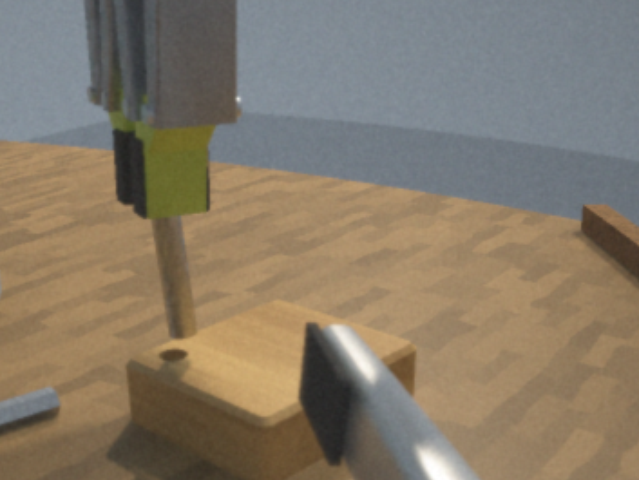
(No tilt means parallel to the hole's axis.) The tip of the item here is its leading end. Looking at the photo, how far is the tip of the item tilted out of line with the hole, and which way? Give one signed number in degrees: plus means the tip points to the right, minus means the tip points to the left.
4°

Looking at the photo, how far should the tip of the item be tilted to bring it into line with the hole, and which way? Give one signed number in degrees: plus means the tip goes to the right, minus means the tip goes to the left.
-4°

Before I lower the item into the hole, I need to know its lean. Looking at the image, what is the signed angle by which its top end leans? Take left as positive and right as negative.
4°

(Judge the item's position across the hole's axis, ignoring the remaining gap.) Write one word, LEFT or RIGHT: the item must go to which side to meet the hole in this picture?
LEFT
